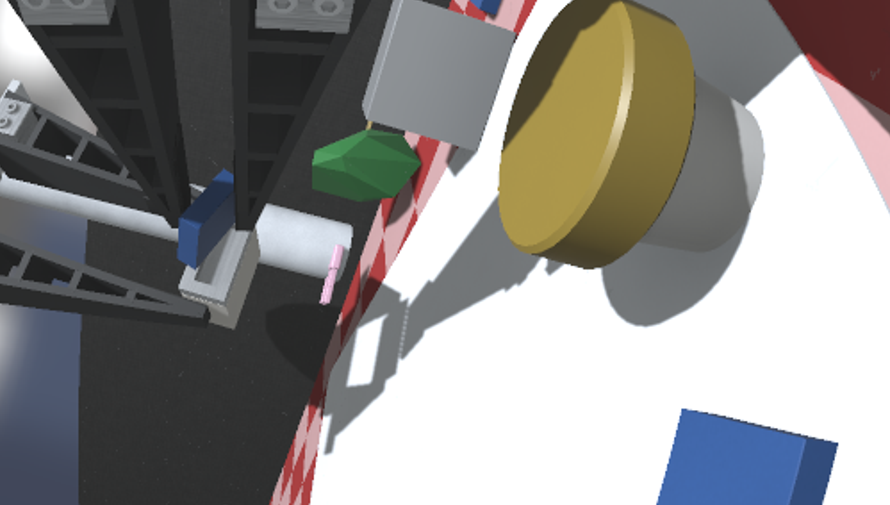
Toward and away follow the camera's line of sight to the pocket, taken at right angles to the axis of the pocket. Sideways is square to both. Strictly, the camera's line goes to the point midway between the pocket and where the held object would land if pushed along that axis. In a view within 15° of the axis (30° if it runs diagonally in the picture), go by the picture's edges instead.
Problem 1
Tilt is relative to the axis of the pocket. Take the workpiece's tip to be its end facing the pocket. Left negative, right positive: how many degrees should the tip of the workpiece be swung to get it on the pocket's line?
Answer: 13°

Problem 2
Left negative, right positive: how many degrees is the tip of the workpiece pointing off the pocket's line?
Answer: -13°

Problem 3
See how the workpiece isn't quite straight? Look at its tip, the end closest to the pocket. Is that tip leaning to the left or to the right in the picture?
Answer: Left

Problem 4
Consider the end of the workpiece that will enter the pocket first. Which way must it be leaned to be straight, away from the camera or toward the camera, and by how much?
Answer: Away from the camera, 3°

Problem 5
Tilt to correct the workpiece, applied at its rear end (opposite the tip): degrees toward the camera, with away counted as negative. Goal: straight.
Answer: 3°

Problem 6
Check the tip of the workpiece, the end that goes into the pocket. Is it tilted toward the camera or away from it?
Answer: Toward the camera

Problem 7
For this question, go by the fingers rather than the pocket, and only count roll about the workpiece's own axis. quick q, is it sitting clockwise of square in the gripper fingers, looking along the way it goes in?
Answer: yes

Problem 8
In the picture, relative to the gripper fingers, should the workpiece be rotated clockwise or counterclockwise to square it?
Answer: It should be rotated counterclockwise.

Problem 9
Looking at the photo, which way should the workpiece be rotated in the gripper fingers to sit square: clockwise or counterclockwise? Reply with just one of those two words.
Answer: counterclockwise

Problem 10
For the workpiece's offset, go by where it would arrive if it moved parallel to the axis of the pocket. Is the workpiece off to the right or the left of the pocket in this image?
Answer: The left

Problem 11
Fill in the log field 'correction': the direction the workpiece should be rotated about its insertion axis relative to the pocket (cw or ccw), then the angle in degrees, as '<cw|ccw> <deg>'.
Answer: ccw 14
